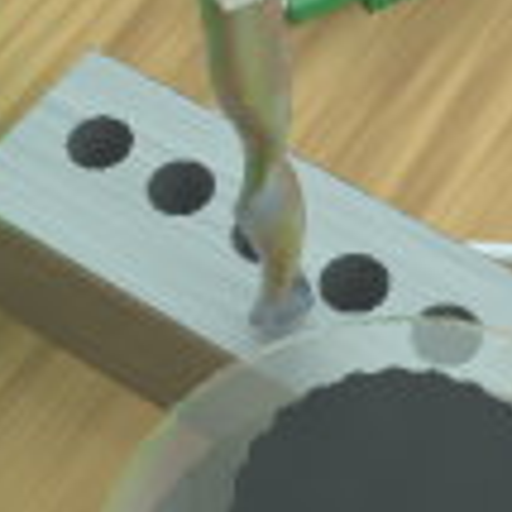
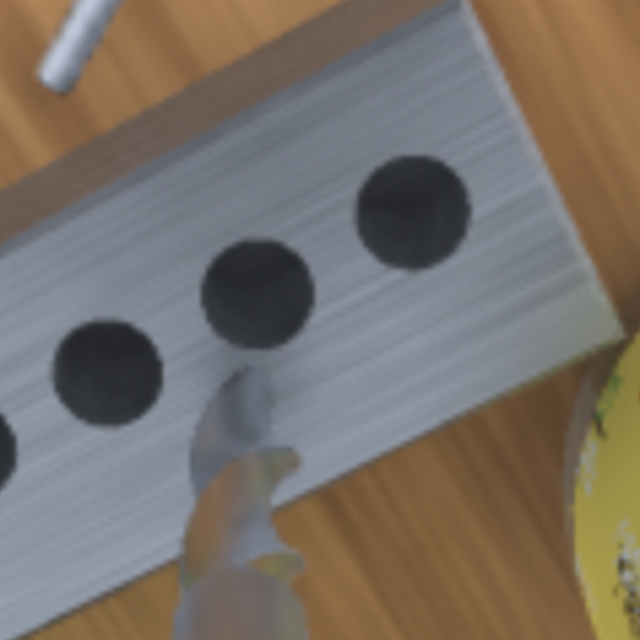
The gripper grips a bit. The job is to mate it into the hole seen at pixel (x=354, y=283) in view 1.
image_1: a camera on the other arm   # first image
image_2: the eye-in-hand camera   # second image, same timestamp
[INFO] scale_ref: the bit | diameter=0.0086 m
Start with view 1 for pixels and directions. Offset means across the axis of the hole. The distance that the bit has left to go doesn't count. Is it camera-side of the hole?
Yes.
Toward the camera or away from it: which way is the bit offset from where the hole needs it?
Toward
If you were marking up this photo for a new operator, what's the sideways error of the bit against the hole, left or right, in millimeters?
Left, 9.2 mm
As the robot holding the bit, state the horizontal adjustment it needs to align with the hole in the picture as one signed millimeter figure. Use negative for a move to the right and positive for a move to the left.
-9.2 mm
